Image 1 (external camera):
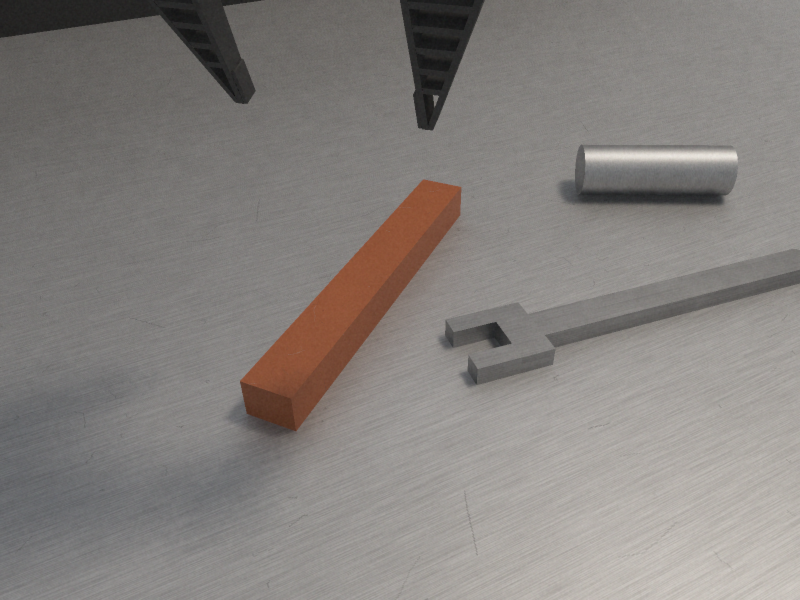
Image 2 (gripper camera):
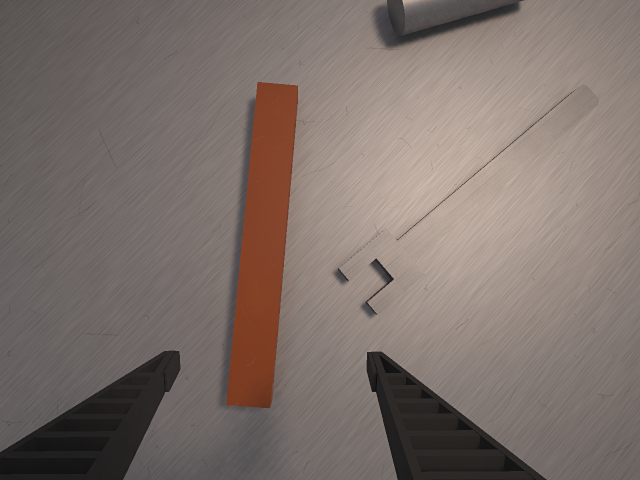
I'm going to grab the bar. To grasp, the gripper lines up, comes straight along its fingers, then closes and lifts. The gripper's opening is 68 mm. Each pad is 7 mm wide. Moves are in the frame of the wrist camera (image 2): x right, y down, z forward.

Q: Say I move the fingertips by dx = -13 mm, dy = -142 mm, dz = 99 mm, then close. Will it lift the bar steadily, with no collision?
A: No.

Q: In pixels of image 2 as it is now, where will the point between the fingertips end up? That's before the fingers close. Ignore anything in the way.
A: (268, 70)

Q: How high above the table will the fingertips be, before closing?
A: 48 mm

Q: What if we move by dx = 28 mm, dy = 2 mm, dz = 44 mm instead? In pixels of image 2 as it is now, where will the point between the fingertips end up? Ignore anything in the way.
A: (344, 339)

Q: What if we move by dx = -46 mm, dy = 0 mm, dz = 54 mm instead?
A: (190, 331)

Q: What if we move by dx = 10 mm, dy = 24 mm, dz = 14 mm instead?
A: (301, 412)

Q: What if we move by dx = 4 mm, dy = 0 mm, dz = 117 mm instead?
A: (299, 311)
